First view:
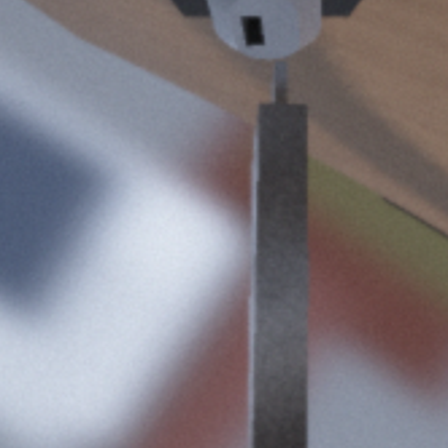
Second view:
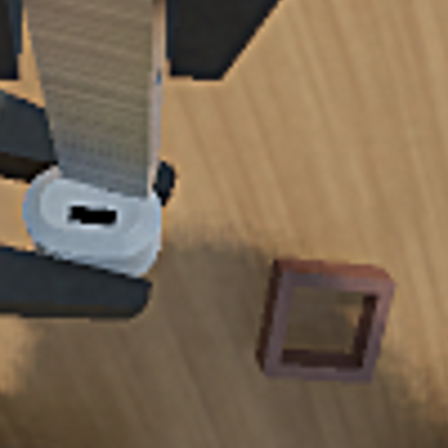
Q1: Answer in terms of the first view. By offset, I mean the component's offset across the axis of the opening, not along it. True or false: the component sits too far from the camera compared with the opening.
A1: True
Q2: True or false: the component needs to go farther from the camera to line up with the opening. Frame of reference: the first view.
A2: False
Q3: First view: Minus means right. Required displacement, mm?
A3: 2.8 mm
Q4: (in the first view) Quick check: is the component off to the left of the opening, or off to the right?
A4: It's off to the right.
